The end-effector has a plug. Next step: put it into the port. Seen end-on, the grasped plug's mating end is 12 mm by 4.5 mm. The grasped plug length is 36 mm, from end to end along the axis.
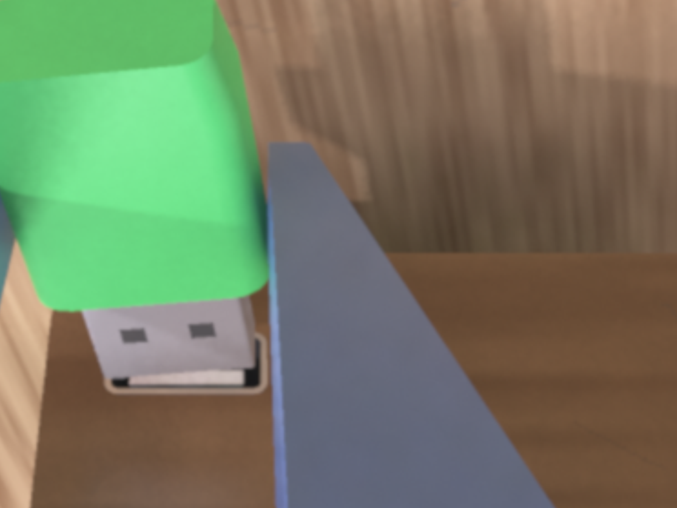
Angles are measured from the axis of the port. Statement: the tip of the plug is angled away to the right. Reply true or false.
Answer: true

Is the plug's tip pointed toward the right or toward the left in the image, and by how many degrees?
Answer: Toward the right, 8°

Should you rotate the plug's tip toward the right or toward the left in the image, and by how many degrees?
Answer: Toward the left, 8°

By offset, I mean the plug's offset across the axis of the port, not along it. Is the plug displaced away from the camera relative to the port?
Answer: No
